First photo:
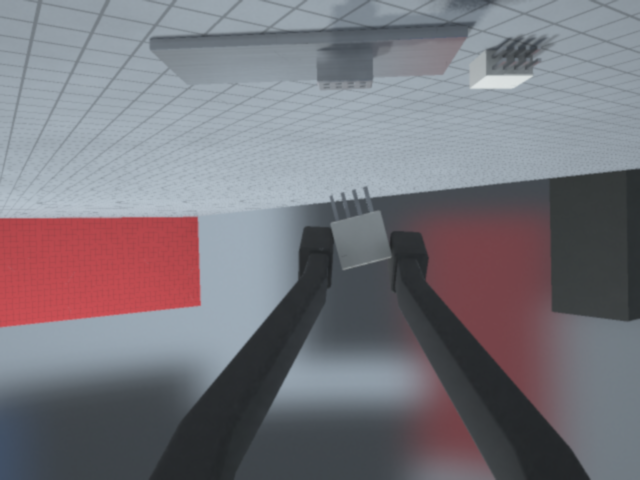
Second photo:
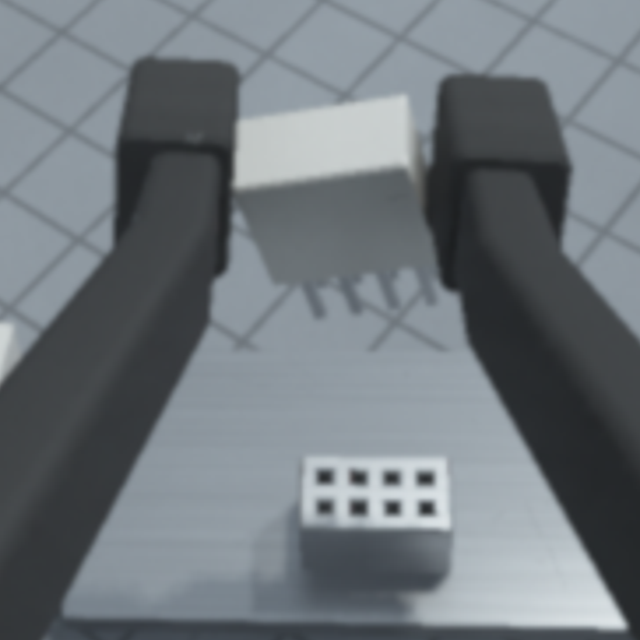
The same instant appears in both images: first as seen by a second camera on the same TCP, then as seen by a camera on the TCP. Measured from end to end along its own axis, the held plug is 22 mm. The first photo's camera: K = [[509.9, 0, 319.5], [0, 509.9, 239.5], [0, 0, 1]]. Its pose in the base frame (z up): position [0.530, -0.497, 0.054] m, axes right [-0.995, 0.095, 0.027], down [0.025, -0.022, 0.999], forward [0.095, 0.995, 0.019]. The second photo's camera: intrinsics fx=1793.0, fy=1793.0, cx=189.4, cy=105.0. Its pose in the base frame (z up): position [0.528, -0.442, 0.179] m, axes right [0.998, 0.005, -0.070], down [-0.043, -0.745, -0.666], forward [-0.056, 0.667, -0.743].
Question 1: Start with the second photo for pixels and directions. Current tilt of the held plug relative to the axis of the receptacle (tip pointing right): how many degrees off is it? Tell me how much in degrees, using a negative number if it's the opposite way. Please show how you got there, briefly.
Tip at [375, 292]
20 mm back along its center line: [324, 156]
If it were straight, that would be at [377, 153]
The difference has a component of 53.3 px left
At about 11.81 px/mm, that's 53.3 / 11.81 = 4.5 mm
Its back end leans asin(4.5 / 20) = 13° that way, so its tip points right
So: 13

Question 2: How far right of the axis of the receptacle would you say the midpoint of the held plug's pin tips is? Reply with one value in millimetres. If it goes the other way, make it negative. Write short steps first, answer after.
Tip at [375, 292], receptacle at [375, 492]
Gap along the axis ≈ 30.5 mm
Pushed straight in, it lands at [374, 461]
Its miss has a component of 1.8 px left
Scale that way ≈ 9.57 px/mm
Offset = 1.8 / 9.57 = 0.2 mm
So: -0.2

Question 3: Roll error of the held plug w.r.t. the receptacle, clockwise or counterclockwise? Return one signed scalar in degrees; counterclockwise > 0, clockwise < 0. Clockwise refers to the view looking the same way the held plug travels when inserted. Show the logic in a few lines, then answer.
Across its tip, its midline runs from [315, 299] to [437, 284]
Matched to the receptacle, that would run from [315, 300] to [437, 284]
So it's rolled about 0°
So: 0

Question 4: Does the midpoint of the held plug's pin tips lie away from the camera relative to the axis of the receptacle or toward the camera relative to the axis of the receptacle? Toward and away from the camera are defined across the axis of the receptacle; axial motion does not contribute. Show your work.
The second photo: tip at [375, 292], receptacle at [375, 492]
The first photo: tip at [348, 191], receptacle at [345, 85]
Let g be the gap along the axis, d the offset away from the second photo's camera, and s the offset to the right in the second photo
s ≈ -0.2 mm
In the second photo it looks 18.2 mm out along the axis: 0.49 g + 0.87 d = 18.2
In the first photo it looks 30.3 mm out along the axis: 0.96 g + 0.27 d - 0.01 s = 30.3
Solving: g = 30.5 mm, d = 3.7 mm
So: away
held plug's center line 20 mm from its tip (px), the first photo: [364, 256]
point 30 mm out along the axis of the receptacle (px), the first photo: [347, 188]
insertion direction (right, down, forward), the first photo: [-0.03, -1.00, -0.02]
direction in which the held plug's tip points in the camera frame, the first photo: [-0.25, -0.97, -0.01]
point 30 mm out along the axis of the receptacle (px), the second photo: [377, 327]
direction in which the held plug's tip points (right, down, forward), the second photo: [0.29, 0.65, 0.70]
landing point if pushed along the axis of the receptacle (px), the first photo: [345, 89]

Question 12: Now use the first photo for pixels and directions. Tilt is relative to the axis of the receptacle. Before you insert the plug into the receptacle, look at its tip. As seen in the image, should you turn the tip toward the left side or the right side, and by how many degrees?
The right side, 13 degrees
